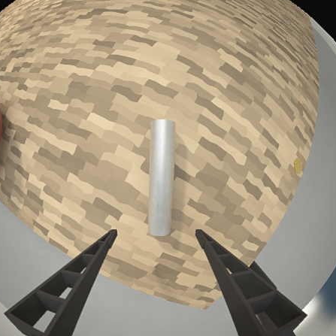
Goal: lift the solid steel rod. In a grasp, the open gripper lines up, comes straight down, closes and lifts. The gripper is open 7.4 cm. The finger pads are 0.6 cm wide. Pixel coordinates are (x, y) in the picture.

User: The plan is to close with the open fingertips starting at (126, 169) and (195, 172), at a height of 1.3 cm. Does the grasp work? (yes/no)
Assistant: yes
